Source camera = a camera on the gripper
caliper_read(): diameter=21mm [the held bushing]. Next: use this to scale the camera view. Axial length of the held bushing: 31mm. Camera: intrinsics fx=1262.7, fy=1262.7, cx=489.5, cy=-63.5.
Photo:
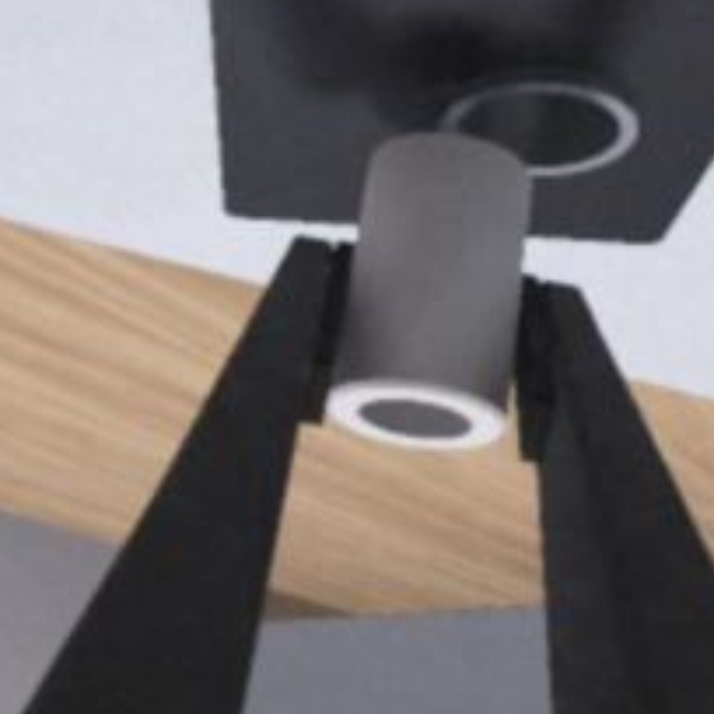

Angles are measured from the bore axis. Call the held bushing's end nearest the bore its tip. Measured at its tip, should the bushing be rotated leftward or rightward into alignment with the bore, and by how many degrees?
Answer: Leftward, 6°

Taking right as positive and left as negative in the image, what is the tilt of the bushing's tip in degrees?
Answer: 6°

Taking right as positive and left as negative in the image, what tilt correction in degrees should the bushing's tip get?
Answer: -6°

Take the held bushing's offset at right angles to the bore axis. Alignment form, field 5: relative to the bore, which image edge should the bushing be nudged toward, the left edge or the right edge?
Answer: Right edge

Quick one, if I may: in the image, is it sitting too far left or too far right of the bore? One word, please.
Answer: left

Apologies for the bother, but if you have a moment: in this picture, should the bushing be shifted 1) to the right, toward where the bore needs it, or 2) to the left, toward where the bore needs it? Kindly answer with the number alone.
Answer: 1

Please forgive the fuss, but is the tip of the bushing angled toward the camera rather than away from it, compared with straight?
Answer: No

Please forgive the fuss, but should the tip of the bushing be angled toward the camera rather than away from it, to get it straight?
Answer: Yes

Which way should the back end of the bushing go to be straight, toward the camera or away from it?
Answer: Away from the camera, by 3°.
